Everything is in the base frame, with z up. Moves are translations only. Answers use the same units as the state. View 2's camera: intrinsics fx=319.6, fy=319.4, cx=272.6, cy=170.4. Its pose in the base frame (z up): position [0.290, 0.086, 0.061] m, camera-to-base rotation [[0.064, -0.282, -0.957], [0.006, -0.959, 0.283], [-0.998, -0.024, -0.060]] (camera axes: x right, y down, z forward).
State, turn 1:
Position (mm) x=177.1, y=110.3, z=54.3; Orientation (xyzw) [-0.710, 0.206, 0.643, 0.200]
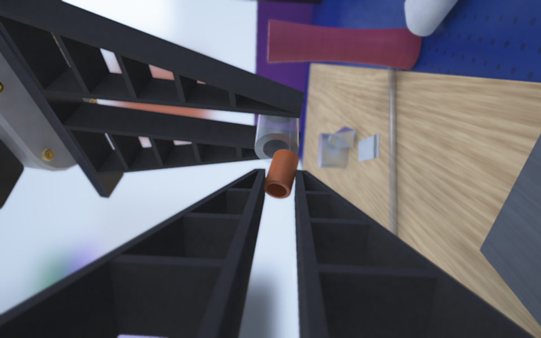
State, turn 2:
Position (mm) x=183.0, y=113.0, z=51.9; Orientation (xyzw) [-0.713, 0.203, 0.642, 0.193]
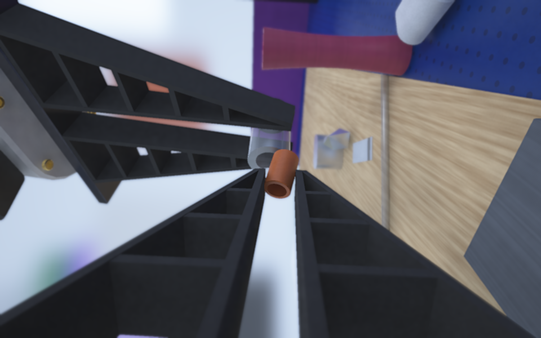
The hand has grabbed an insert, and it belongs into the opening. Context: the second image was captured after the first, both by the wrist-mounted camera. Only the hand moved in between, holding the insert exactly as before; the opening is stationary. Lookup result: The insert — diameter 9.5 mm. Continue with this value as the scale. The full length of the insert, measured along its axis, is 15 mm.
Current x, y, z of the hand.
x=183.0, y=113.0, z=51.9
